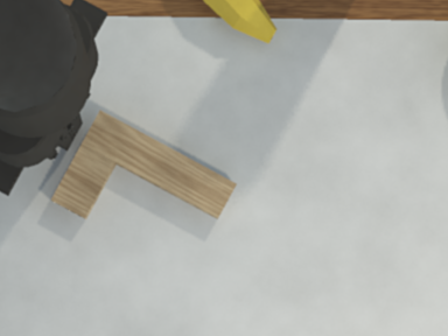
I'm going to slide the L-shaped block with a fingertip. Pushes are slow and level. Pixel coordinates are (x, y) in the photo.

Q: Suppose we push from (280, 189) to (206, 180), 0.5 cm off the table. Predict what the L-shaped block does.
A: It slides along with almost no turn.
